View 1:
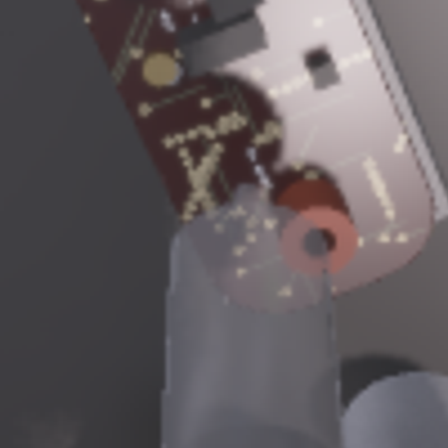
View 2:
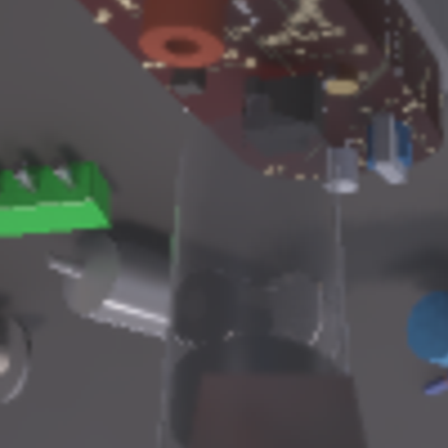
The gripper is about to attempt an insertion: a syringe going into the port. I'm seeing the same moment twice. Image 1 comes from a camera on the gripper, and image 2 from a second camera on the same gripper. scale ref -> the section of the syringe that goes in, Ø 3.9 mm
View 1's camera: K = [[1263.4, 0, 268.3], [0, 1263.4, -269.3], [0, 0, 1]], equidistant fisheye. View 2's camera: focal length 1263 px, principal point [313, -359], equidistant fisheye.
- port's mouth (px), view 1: [318, 242]
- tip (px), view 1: [248, 191]
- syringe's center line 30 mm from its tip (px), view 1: [252, 376]
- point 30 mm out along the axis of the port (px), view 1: [348, 361]
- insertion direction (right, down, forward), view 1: [-0.07, -0.07, 1.00]
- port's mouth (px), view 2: [181, 47]
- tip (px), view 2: [258, 102]
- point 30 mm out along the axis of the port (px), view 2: [160, 277]
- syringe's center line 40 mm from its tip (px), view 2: [256, 360]
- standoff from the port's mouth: 3 mm
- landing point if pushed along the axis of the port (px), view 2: [259, 84]
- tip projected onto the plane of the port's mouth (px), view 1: [247, 183]

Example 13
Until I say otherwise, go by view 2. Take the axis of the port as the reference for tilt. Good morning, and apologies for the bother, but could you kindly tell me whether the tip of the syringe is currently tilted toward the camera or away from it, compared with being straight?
Away

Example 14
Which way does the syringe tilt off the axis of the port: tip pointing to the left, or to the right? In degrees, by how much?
left, 1°

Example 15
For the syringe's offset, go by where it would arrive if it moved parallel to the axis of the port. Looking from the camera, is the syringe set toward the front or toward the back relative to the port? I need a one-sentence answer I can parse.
It is set toward the back.

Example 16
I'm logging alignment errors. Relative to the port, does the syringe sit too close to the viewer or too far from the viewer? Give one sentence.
It sits too far from the viewer.

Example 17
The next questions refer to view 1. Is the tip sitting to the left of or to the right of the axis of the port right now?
left
